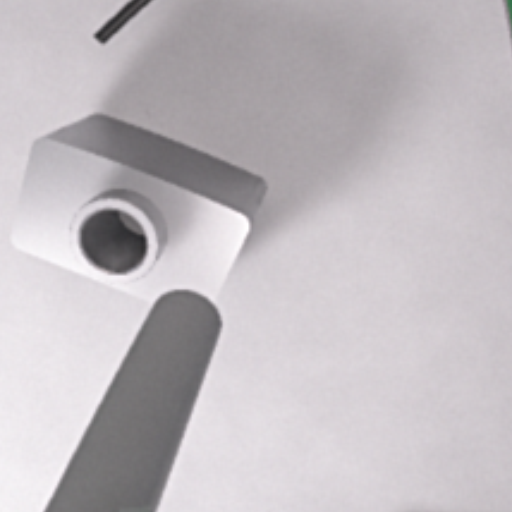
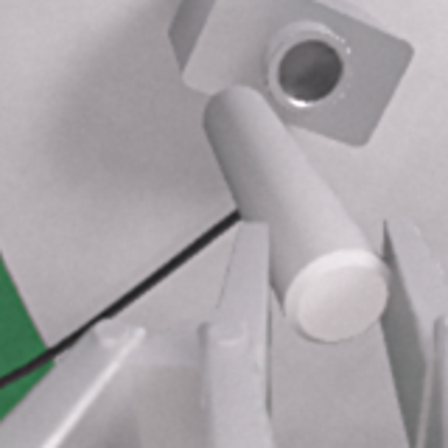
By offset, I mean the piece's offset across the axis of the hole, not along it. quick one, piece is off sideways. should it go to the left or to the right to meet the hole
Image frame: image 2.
to the right

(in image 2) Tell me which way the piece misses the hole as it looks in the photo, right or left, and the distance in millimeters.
Left, 36.2 millimeters

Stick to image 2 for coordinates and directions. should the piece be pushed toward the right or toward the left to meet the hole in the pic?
toward the right

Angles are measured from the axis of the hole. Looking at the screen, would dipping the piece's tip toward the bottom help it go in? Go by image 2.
No

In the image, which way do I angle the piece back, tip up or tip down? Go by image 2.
Tip up

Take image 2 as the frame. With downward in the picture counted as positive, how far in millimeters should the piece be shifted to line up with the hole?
+6.3 mm

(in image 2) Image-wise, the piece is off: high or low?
High

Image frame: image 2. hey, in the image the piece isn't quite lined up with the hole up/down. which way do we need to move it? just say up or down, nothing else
down
